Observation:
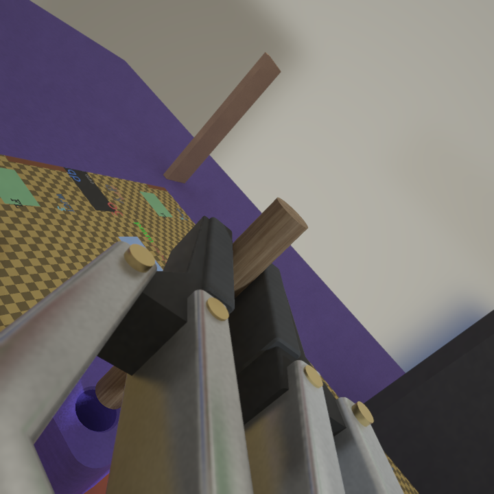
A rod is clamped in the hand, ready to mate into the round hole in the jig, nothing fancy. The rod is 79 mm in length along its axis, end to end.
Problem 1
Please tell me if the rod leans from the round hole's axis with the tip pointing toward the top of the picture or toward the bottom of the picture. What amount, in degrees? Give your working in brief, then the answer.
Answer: Tip at (111, 392)
50 mm back along its center line: (216, 288)
If it were straight, that would be at (216, 289)
The difference has a component of 0.5 px toward the top of the picture
At about 3.69 px/mm, that's 0.5 / 3.69 = 0.1 mm
Its tail end leans asin(0.1 / 50) = 0° that way
Answer: 0°

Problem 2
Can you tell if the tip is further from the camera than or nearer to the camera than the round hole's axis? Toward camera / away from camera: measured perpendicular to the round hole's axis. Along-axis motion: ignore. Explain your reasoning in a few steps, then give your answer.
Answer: Tip at (111, 392), round hole at (97, 408)
Gap along the axis ≈ 6.7 mm
Pushed straight in, it lands at (99, 404)
Its miss has a component of 3.6 px further from the camera
Scale that way ≈ 2.7 px/mm
Offset = 3.6 / 2.7 = 1.3 mm
Answer: further
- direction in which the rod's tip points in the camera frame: [-0.67, 0.68, 0.29]
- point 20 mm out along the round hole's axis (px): (135, 371)
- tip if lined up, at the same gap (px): (110, 396)
